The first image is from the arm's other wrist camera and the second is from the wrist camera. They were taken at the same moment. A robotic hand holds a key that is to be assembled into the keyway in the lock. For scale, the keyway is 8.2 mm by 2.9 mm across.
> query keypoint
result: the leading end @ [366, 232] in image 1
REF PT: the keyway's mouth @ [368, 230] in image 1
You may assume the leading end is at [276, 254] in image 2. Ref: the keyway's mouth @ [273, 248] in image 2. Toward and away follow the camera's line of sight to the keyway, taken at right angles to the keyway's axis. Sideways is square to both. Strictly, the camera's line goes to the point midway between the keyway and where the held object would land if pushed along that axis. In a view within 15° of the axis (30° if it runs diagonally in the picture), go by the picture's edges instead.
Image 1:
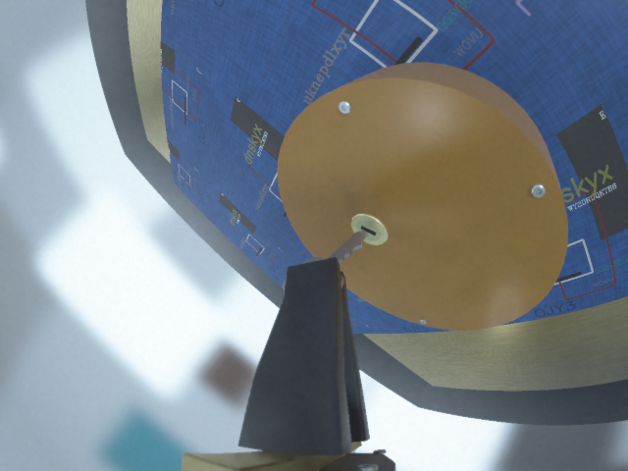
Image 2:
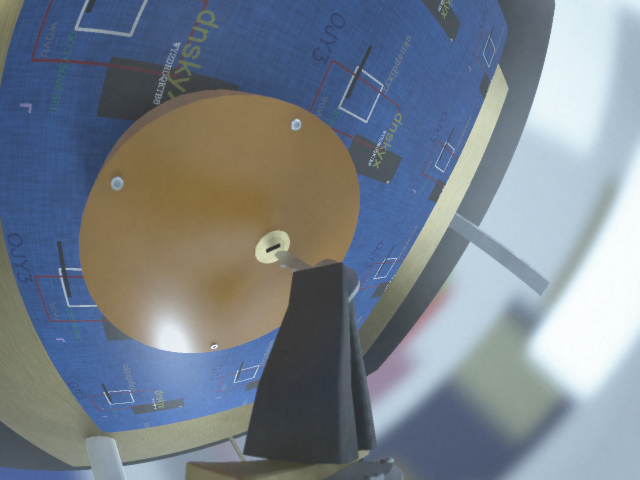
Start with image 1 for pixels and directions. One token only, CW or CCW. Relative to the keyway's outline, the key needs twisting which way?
CW

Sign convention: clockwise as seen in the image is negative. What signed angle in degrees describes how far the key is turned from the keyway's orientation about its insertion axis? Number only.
17.8

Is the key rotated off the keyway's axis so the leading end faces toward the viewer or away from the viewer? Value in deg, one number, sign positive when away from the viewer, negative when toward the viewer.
-10.0

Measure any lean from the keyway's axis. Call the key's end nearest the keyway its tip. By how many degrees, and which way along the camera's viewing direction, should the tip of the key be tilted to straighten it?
10.0° away from the camera

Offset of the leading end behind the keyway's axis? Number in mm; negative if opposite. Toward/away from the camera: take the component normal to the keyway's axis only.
-1.9

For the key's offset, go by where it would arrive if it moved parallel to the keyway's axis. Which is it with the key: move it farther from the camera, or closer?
Move it farther from the camera, 1.9 mm.

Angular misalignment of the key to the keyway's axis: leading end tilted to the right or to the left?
right

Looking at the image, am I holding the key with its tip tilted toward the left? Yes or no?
No
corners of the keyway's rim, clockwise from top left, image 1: [361, 225], [376, 232], [375, 236], [360, 228]
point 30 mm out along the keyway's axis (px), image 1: [336, 276]
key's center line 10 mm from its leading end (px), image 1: [352, 246]
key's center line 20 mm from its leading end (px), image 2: [303, 271]
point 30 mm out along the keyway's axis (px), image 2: [304, 286]
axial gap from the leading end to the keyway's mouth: 3.3 mm
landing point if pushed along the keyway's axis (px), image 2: [273, 250]
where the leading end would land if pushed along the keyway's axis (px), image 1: [369, 228]

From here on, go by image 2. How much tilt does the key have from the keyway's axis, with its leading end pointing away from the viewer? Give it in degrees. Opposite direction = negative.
2.8

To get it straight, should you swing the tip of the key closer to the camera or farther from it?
closer
